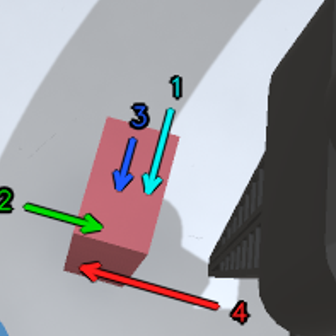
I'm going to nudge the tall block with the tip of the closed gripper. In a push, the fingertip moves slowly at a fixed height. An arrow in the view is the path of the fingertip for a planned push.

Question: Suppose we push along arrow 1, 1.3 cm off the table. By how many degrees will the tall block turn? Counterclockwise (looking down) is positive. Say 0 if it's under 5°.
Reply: -18
